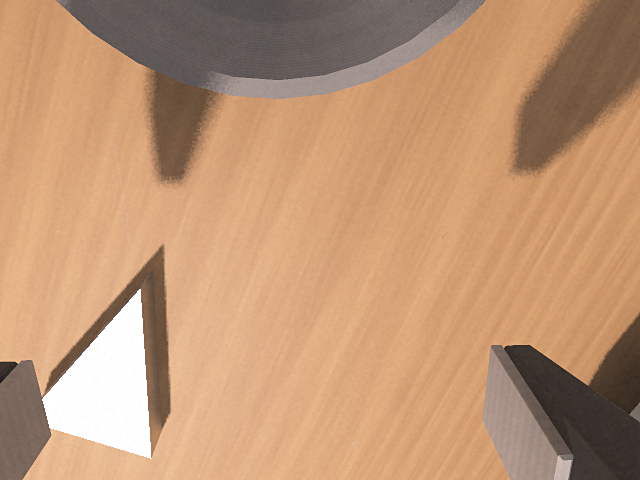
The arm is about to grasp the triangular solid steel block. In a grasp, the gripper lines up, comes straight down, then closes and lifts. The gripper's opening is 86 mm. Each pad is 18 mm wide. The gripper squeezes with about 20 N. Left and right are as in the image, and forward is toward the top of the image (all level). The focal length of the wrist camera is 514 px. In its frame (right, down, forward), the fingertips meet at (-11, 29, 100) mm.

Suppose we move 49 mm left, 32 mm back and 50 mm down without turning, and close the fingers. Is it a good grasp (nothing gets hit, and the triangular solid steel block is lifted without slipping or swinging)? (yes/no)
yes
